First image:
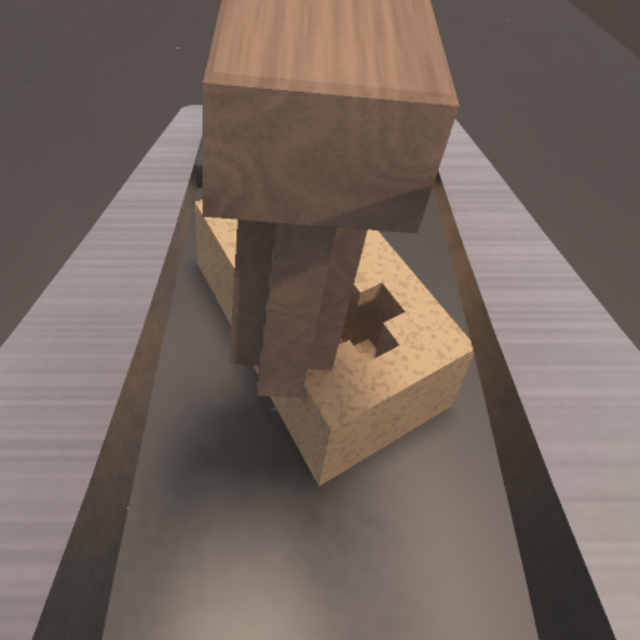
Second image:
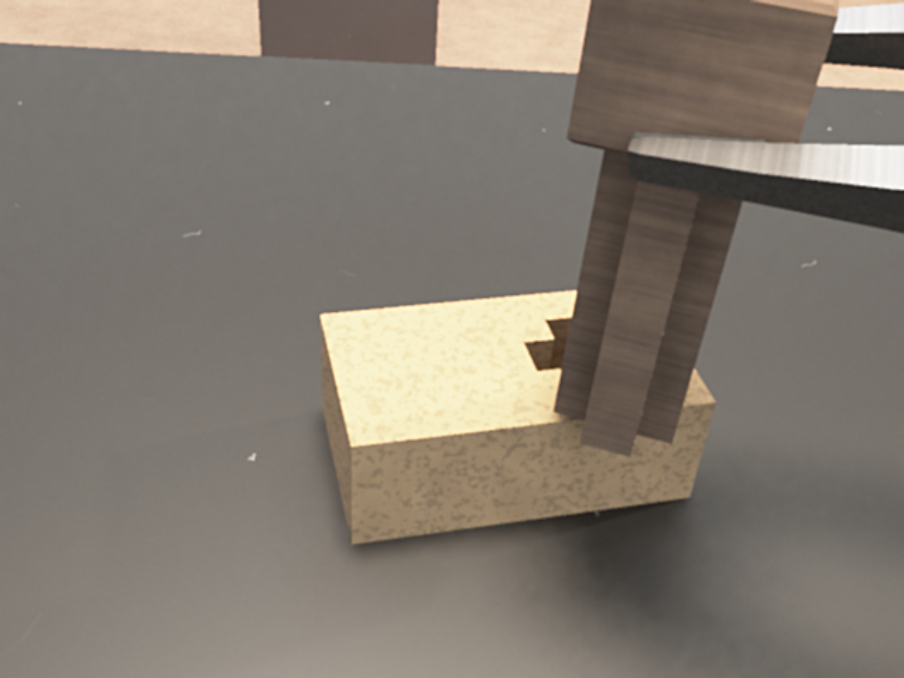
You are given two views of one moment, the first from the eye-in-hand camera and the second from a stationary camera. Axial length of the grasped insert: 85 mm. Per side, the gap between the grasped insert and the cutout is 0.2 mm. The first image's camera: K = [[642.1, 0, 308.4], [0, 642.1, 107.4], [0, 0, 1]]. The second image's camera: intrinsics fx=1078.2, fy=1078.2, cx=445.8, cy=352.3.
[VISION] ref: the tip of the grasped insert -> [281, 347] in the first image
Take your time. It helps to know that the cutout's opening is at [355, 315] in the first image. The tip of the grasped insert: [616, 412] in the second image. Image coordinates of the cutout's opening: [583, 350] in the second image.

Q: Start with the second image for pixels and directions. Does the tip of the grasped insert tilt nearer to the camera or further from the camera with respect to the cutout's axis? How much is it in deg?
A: 1° nearer
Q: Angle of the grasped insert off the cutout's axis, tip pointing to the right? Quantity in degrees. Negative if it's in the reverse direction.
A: -2
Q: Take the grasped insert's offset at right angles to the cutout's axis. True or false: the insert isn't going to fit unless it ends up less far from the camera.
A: False
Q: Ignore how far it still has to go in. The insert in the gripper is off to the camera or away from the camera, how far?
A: To the camera, 17.8 mm.
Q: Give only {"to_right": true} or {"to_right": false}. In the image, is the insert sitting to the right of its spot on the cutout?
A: {"to_right": true}
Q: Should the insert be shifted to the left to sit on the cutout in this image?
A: Yes
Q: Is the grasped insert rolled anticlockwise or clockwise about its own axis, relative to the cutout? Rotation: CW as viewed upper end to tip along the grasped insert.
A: clockwise
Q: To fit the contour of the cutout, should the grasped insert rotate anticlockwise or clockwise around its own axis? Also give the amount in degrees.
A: 31° anticlockwise
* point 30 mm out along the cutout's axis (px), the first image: [373, 229]
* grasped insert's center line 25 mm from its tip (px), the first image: [292, 279]
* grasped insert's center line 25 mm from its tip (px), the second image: [642, 303]
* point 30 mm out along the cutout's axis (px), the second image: [605, 223]
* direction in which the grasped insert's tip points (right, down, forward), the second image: [-0.09, 0.79, 0.61]
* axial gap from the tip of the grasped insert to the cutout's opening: 0.6 mm
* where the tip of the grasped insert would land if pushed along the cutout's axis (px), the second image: [615, 415]
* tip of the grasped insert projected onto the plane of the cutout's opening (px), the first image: [281, 349]
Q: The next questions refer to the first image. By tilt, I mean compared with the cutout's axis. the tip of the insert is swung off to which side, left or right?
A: left
